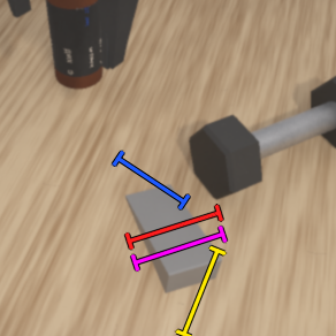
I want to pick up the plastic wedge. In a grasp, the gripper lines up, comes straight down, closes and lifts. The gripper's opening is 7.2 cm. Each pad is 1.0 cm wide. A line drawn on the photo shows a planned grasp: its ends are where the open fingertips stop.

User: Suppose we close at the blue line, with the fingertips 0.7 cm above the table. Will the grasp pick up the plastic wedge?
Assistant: No
